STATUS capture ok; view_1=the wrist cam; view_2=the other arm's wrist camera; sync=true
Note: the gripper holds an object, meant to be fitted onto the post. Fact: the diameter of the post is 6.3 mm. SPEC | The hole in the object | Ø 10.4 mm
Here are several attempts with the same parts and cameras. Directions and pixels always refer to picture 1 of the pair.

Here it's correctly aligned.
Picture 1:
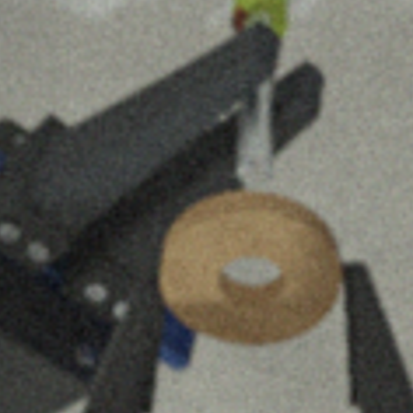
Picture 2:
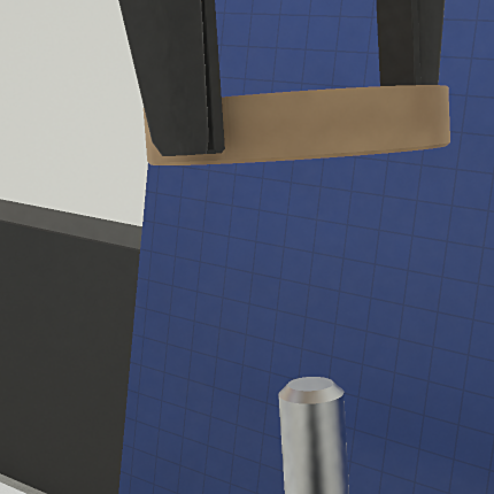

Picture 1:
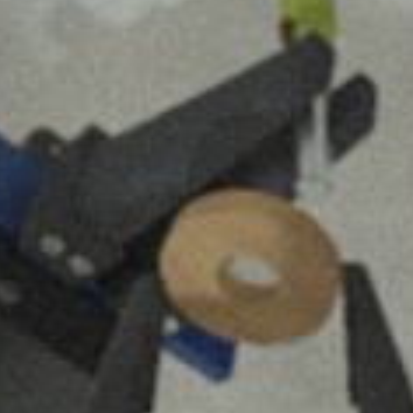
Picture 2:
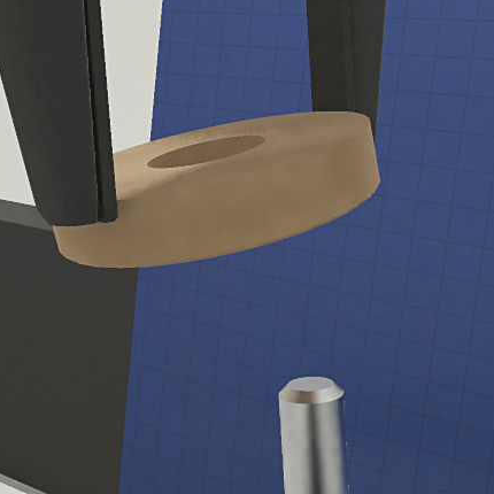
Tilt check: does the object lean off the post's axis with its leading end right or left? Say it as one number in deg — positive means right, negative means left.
+12
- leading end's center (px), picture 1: (255, 260)

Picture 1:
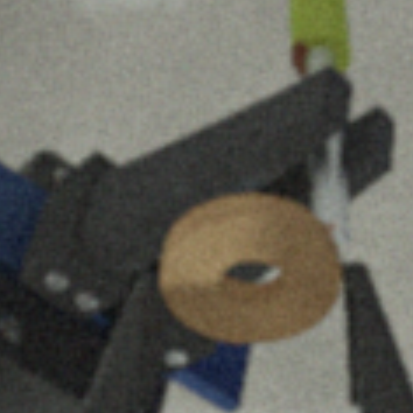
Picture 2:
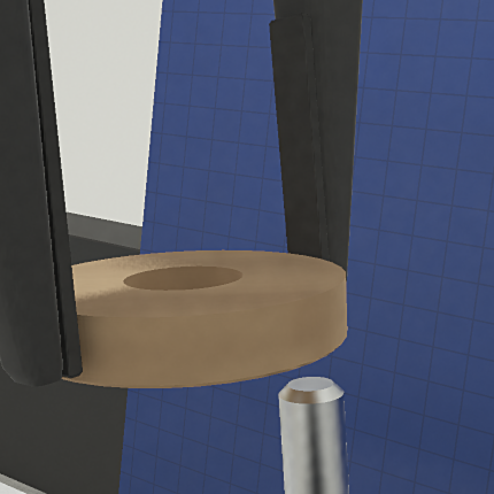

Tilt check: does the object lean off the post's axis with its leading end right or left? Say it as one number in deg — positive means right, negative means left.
0

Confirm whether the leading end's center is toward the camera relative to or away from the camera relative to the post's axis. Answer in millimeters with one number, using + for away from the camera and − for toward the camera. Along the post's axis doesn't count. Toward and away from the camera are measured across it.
-2.3
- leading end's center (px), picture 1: (251, 260)

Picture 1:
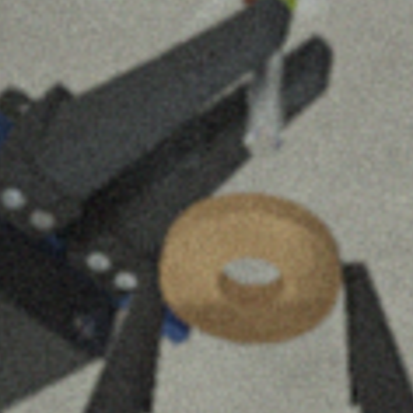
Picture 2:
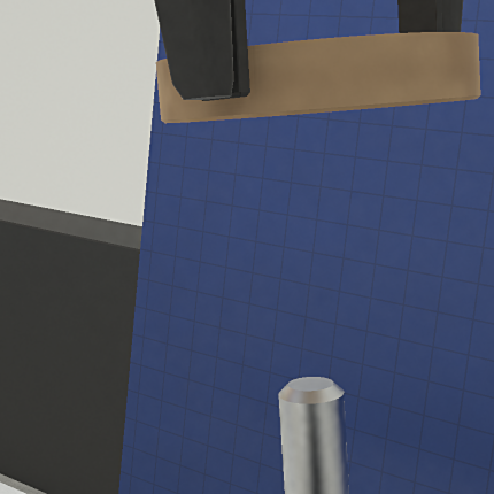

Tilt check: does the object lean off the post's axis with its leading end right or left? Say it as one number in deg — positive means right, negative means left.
+2

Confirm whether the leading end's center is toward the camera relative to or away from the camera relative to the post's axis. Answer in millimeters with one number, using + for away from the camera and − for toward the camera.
+3.9
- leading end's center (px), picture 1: (252, 260)

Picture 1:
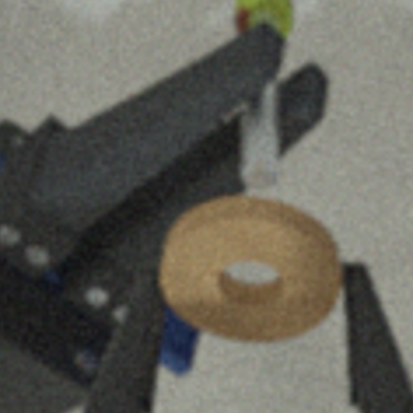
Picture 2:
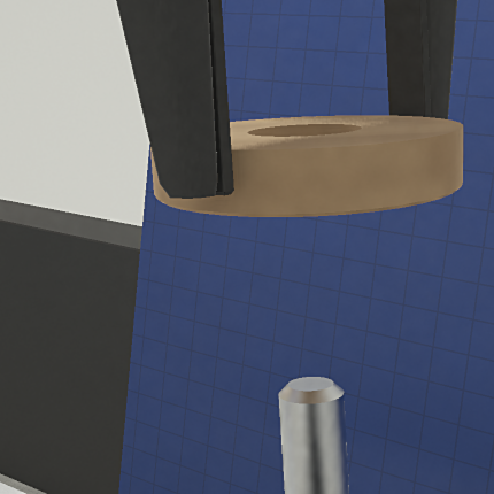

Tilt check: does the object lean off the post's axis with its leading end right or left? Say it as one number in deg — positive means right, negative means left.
+3

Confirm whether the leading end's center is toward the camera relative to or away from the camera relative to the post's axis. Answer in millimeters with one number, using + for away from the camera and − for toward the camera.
+1.6
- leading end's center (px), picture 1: (253, 260)

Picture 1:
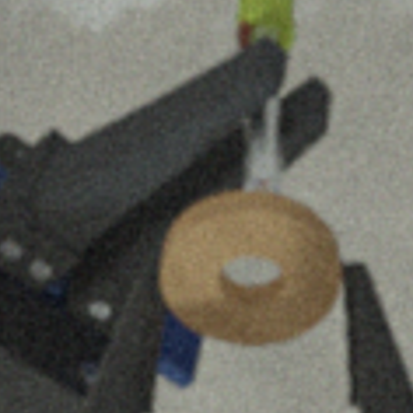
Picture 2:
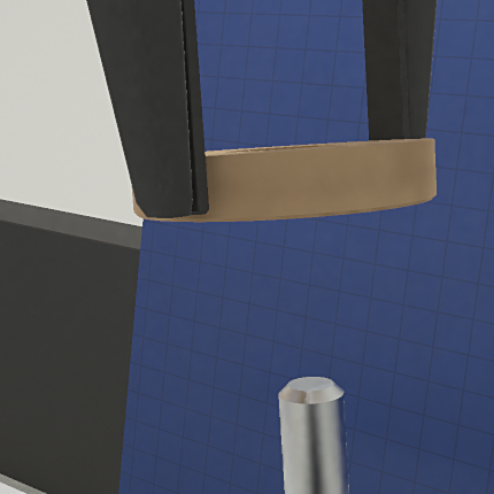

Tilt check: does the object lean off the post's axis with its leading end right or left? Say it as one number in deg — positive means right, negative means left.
0

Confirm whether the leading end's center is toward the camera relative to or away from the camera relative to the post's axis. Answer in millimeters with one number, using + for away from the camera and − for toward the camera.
-0.6
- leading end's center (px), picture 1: (251, 260)
